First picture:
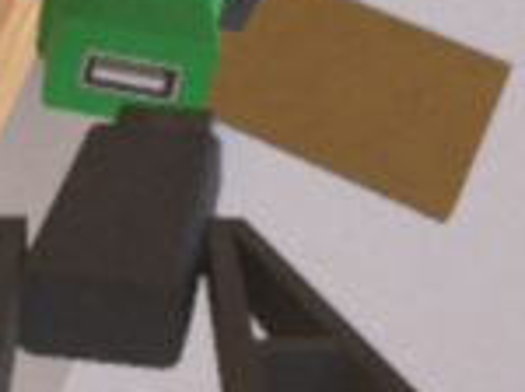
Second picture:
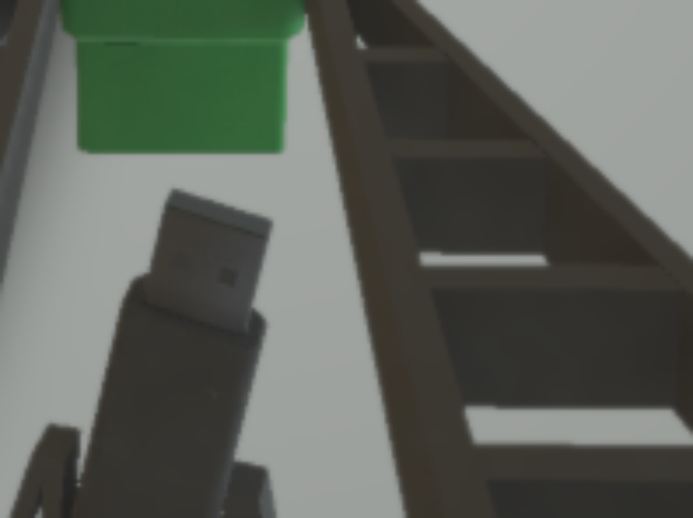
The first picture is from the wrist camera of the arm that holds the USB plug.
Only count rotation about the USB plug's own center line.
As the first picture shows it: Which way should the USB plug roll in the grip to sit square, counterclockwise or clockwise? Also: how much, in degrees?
counterclockwise, 1 deg
